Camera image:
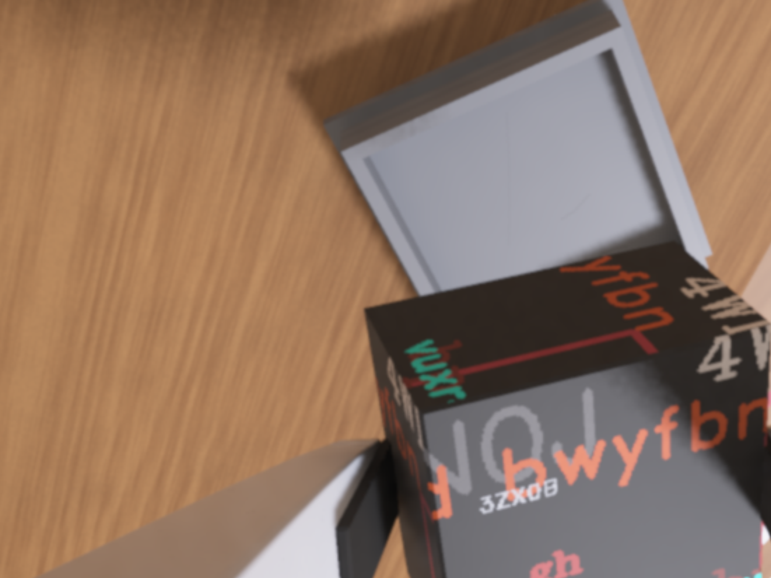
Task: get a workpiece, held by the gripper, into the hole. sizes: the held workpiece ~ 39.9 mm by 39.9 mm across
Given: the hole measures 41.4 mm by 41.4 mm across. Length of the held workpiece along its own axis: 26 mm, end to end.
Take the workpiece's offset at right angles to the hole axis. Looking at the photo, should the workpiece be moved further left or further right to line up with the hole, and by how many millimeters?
Further right, 7.3 mm

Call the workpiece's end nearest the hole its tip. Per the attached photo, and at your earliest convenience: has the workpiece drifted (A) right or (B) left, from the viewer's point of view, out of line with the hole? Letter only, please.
B

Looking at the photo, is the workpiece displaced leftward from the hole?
Yes

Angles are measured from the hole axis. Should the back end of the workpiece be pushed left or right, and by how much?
Left, 12.7°

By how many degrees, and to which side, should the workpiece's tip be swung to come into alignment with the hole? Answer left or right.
12.7 degrees, right

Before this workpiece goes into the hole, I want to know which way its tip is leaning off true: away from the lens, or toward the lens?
Away from the lens

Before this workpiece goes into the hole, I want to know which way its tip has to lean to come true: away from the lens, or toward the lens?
Toward the lens

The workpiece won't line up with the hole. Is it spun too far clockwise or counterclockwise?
It's spun 19.1° too far clockwise.

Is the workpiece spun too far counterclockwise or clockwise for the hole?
Clockwise

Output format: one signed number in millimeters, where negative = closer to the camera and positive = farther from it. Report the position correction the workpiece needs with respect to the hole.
-1.3

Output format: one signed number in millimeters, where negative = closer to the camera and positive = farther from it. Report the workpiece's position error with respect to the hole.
1.3

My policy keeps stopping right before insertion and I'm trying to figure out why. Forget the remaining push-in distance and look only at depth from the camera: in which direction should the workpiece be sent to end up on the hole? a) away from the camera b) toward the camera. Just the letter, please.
b
